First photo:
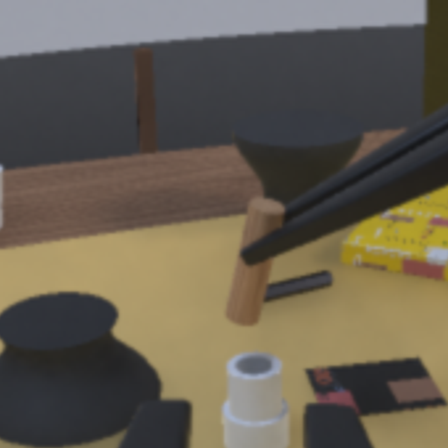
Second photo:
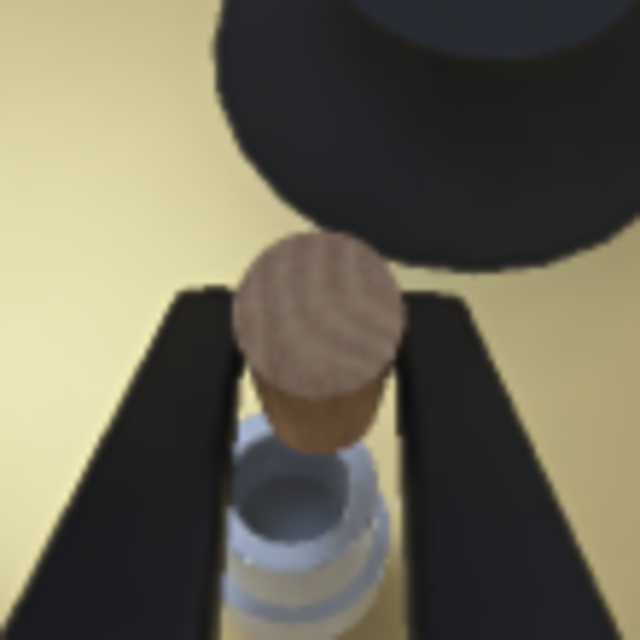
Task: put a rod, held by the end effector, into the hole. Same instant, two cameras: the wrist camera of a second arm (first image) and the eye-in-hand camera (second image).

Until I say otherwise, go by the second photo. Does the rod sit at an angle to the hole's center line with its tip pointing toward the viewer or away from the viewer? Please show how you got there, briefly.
Tip at (320, 394)
30 mm back along its center line: (319, 337)
If it were straight, that would be at (323, 246)
The difference has a component of 86.0 px toward the viewer
At about 12.58 px/mm, that's 86.0 / 12.58 = 6.8 mm
Its top leans asin(6.8 / 30) = 13° that way, so its tip points away from the viewer
=> away
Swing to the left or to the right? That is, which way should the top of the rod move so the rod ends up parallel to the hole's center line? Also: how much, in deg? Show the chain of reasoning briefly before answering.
Tip at (320, 394)
30 mm back along its center line: (319, 337)
If it were straight, that would be at (323, 246)
The difference has a component of 5.7 px to the left
At about 13.94 px/mm, that's 5.7 / 13.94 = 0.4 mm
Its top leans asin(0.4 / 30) = 1° that way, so its tip points to the right
=> 1° right
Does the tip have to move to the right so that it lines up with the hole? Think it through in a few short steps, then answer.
Tip at (320, 394), hole at (290, 486)
Gap along the axis ≈ 15.6 mm
Pushed straight in, it lands at (319, 449)
Its miss has a component of 29.2 px to the right
Scale that way ≈ 9.88 px/mm
Offset = 29.2 / 9.88 = 3.0 mm
=> no
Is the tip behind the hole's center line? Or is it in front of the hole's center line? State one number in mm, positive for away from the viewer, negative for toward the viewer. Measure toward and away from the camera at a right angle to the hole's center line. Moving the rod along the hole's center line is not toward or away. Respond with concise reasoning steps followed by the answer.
The second photo: tip at (320, 394), hole at (290, 486)
The first photo: tip at (241, 316), hole at (254, 364)
Let g be the gap along the axis, d the offset away from the second photo's camera, and s the offset to the right in the second photo
s ≈ 3.0 mm
In the second photo it looks 8.3 mm out along the axis: 0.3 g + 0.95 d - 0.03 s = 8.3
In the first photo it looks 15.2 mm out along the axis: 0.87 g + 0.06 d + 0.49 s = 15.2
Solving: g = 15.5 mm, d = 3.9 mm
=> 3.9
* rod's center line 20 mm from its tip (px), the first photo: (254, 261)
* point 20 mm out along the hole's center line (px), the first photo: (253, 308)
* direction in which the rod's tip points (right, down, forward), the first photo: [-0.21, 0.87, 0.44]
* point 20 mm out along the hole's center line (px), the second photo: (287, 419)
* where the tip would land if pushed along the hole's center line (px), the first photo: (243, 359)
